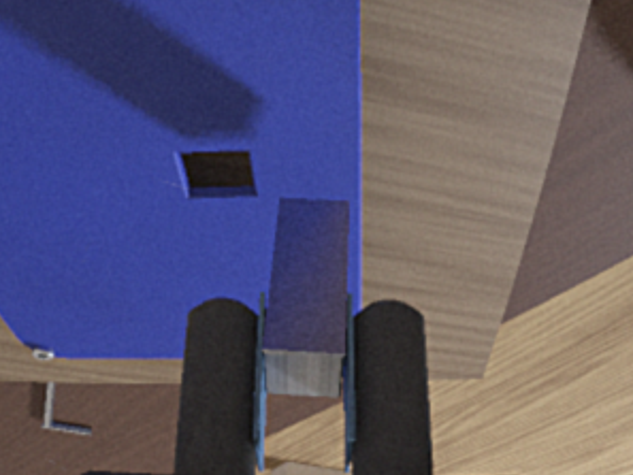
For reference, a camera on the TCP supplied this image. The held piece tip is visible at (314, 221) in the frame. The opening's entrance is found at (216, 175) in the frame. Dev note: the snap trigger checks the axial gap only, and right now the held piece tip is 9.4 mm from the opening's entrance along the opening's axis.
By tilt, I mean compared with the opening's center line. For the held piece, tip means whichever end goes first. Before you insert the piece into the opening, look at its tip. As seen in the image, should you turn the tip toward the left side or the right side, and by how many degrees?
The left side, 3 degrees
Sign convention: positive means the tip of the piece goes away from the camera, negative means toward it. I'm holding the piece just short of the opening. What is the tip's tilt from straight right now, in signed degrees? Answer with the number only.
8
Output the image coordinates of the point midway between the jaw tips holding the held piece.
(305, 316)
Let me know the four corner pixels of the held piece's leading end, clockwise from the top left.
(282, 197), (347, 200), (344, 243), (282, 240)
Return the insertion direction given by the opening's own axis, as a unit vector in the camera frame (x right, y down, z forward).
[0.02, -0.84, 0.55]
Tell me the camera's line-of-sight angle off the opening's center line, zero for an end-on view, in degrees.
52 degrees
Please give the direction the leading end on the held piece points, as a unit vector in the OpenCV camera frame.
[0.07, -0.75, 0.65]
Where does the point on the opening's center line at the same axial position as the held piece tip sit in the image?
(213, 217)
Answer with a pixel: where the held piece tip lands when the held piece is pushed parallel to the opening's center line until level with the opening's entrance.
(314, 178)
